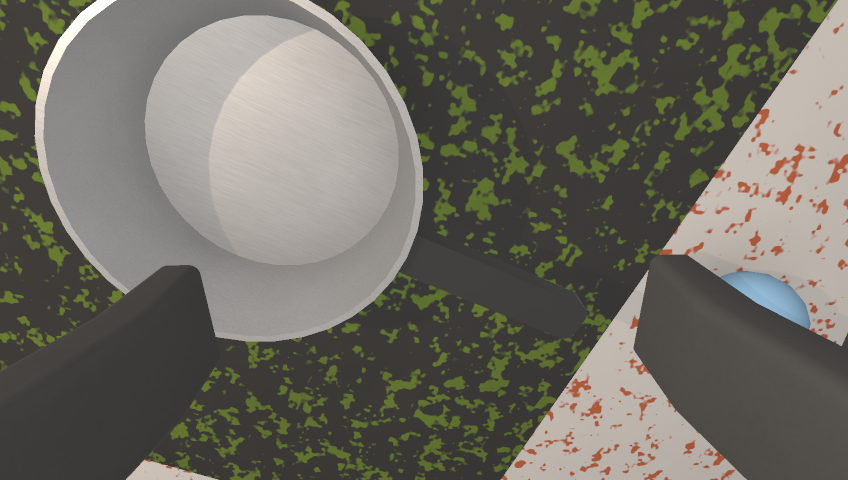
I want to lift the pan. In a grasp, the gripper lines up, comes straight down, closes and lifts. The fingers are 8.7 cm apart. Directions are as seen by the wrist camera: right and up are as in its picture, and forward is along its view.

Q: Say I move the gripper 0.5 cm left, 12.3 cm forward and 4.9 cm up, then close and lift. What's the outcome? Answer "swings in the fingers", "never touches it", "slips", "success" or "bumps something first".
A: swings in the fingers
